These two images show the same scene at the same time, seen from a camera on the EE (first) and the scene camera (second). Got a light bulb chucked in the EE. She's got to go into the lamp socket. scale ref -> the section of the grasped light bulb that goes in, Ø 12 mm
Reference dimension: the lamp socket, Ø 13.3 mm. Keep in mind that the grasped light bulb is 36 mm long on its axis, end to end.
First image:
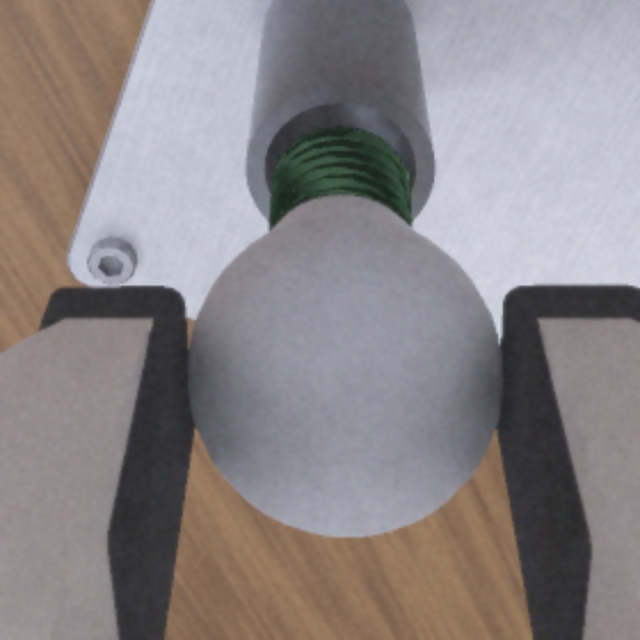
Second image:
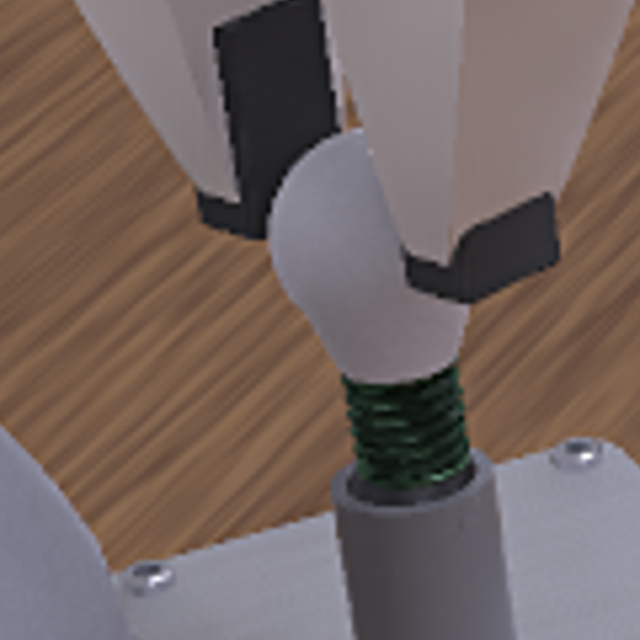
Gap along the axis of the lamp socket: 1.1 mm
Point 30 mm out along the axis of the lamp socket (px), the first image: (342, 396)
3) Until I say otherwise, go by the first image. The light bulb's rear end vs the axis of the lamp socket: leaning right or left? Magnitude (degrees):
Right, 0.3 deg
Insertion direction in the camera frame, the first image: [0.06, -0.44, 0.90]
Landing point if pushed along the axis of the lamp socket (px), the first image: (339, 176)
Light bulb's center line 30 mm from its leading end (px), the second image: (372, 193)
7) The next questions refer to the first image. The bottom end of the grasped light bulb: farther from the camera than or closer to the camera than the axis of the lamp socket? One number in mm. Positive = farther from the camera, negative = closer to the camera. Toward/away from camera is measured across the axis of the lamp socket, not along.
0.6
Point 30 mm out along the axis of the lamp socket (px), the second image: (370, 206)
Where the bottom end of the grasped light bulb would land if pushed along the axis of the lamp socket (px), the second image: (416, 475)
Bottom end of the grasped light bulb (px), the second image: (414, 466)
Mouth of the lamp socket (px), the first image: (339, 170)
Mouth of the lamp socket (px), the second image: (411, 478)
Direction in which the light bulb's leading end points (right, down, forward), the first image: [0.05, -0.44, 0.90]
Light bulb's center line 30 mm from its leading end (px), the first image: (344, 415)
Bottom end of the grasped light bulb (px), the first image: (339, 182)
